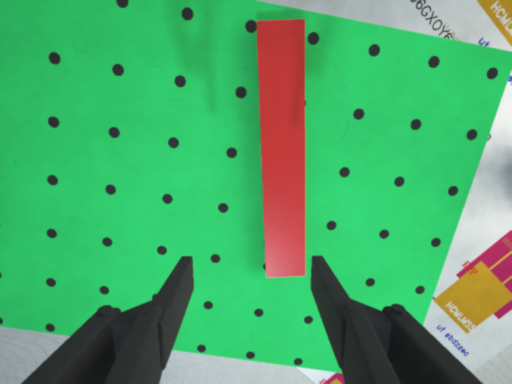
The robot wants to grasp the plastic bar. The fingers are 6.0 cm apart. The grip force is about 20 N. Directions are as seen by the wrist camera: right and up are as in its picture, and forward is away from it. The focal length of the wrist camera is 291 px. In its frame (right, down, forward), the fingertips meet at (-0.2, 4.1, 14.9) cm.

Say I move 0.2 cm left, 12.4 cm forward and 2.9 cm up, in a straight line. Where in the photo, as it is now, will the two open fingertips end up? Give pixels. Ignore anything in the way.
(220, 205) and (284, 205)

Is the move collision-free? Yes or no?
No
